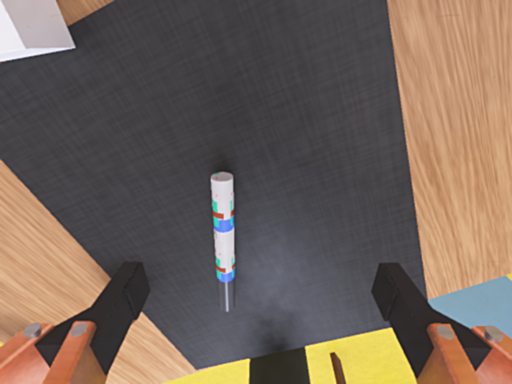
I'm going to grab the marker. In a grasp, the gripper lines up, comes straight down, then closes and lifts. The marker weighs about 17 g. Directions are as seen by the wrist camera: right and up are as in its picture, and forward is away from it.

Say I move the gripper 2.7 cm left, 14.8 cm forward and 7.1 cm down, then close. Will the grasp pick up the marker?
Yes.
